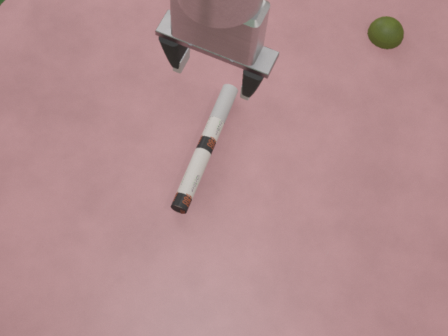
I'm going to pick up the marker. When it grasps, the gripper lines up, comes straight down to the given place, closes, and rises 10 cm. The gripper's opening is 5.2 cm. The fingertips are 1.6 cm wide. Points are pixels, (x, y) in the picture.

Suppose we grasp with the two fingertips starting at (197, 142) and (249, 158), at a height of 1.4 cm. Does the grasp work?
No.
